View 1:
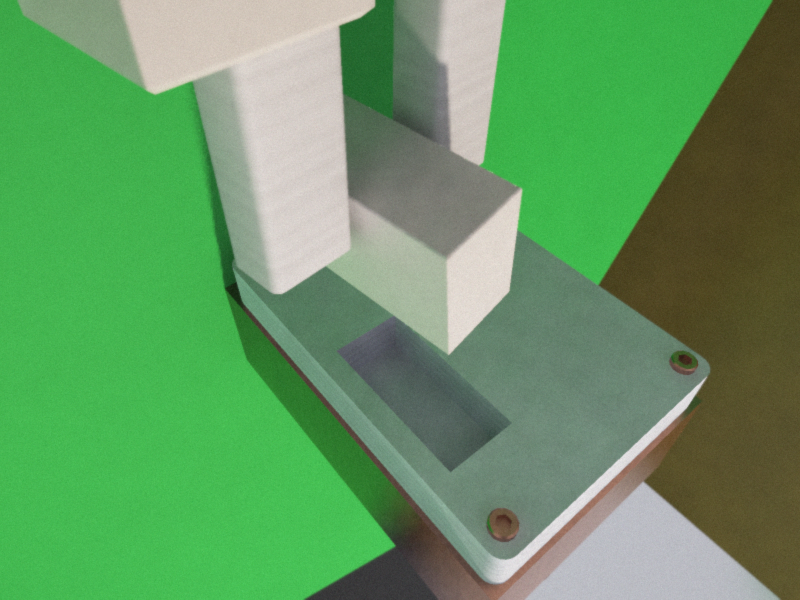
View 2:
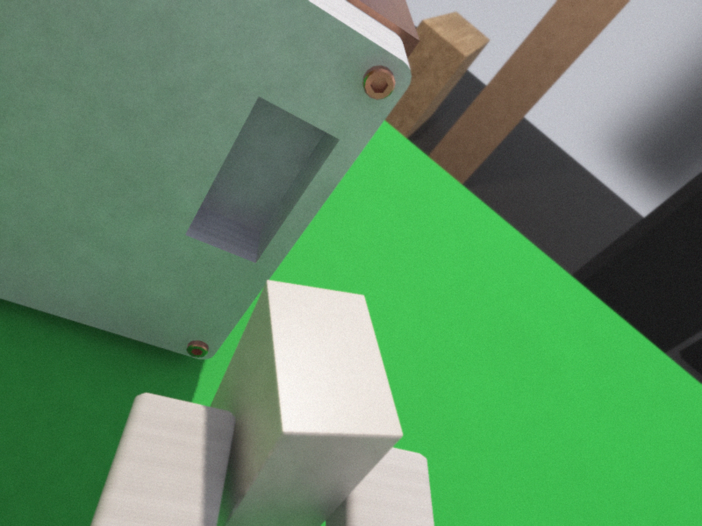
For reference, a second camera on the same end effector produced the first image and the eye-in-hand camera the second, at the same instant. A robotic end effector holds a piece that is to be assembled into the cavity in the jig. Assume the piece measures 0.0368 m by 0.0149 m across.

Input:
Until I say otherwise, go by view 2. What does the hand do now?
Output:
Tilt the piece's back end 9° to the left, pivoting on its leading end. Twist it 8° clockwise, as seen from its back end. Move the piece 7 mm to the left and 3 mm toward the viewer. Then guide it straight in.

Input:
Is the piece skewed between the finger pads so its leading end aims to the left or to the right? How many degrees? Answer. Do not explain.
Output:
left, 11°

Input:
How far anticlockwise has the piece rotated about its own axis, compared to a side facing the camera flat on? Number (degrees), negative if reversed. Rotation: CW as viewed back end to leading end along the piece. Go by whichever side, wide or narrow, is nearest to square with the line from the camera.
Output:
-22

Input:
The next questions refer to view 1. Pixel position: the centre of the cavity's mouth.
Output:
(419, 385)

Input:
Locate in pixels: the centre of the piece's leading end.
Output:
(392, 263)

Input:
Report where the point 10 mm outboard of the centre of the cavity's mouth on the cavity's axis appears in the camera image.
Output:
(421, 358)

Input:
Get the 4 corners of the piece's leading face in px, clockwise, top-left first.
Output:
(286, 238), (346, 189), (509, 292), (448, 355)

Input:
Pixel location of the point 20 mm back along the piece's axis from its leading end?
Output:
(379, 174)

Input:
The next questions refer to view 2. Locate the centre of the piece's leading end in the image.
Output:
(276, 362)

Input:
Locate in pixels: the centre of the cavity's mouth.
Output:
(257, 190)

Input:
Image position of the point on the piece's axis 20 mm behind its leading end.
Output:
(289, 483)

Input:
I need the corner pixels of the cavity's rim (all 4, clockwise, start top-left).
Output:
(258, 96), (339, 139), (255, 263), (185, 234)

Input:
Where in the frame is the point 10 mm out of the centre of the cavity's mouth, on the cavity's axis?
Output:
(252, 219)

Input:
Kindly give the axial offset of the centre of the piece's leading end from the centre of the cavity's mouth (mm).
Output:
43 mm

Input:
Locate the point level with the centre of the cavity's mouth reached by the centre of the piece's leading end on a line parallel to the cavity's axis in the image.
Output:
(289, 204)

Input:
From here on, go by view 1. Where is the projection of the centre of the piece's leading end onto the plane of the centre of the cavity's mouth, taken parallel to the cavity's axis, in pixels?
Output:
(393, 404)
